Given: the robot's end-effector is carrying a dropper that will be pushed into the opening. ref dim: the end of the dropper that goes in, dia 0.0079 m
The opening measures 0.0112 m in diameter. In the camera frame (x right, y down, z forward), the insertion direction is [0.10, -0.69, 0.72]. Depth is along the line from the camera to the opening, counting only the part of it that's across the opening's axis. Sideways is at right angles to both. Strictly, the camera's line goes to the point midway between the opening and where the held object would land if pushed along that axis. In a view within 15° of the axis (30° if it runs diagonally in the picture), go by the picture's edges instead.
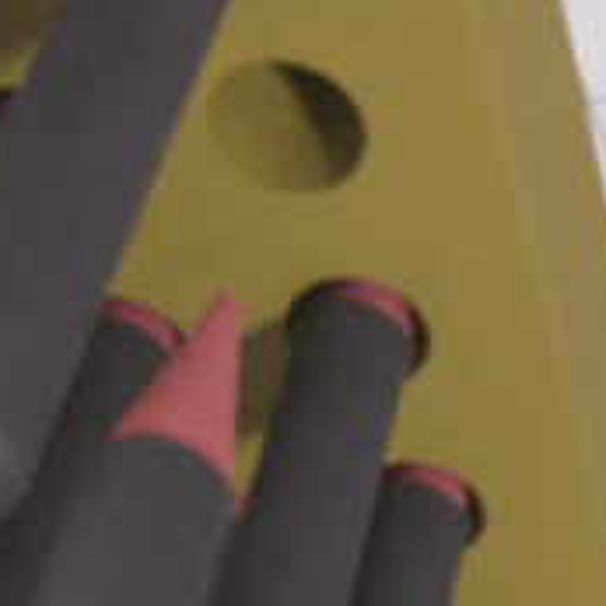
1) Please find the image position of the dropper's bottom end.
(228, 300)
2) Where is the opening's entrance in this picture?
(287, 128)
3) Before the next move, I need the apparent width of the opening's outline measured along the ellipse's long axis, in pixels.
165
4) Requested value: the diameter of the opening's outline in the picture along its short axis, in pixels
127
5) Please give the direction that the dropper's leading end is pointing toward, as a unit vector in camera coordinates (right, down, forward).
[0.10, -0.69, 0.72]
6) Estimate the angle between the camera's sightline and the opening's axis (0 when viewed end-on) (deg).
38
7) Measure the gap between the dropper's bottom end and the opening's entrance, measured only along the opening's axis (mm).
17.0
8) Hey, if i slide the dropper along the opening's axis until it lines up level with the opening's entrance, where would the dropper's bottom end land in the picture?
(284, 143)
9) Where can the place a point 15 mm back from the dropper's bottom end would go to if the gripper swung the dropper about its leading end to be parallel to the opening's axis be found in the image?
(170, 463)
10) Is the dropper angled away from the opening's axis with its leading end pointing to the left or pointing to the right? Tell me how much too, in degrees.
0°
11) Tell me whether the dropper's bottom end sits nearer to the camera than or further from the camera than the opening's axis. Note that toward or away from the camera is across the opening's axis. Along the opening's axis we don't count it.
Further
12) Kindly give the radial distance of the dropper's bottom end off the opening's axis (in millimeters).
1.4
